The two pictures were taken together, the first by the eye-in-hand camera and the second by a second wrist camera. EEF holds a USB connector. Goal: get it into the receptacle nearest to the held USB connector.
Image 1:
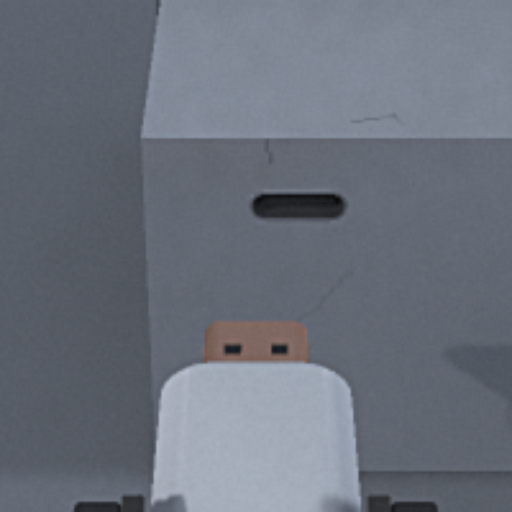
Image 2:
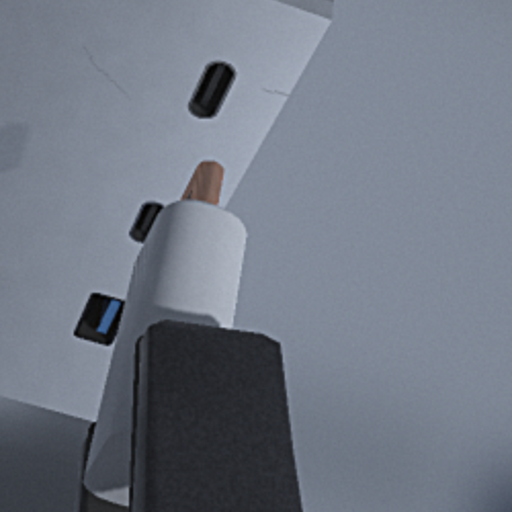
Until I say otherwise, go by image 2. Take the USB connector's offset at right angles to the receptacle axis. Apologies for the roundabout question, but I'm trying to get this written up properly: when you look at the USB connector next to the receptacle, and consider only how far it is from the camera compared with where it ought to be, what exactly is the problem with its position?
It's too close to the camera
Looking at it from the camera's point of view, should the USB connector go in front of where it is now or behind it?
behind
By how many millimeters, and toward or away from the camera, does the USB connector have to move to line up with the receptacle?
3.8 mm away from the camera.
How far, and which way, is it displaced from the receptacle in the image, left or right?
0.8 mm right
